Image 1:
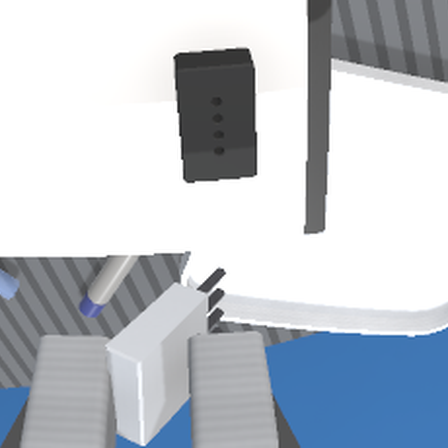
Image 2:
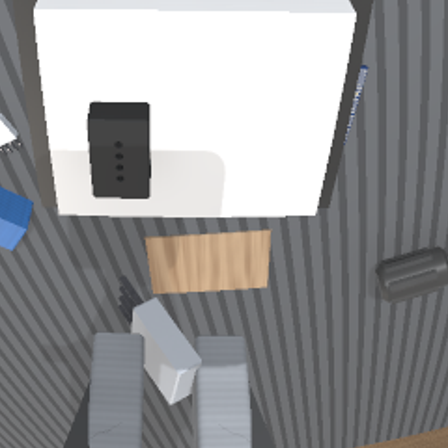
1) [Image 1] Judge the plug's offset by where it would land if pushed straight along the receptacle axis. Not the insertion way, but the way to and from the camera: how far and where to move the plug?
3.1 mm closer to the camera

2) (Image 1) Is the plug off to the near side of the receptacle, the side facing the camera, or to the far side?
far

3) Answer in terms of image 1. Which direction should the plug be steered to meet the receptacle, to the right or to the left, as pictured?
It should be steered to the right.

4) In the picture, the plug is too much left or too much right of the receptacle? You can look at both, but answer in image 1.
Too much left

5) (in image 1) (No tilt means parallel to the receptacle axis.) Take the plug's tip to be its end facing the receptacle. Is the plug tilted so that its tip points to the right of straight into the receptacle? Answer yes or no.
yes

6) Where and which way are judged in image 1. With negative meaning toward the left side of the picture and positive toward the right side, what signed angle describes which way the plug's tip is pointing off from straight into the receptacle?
+32°

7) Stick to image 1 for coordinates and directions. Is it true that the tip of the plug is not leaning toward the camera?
Yes

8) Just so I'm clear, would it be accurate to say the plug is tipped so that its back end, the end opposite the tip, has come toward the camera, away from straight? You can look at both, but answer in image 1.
Yes

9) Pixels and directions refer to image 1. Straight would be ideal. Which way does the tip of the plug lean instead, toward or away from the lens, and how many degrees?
Away from the lens, 11°
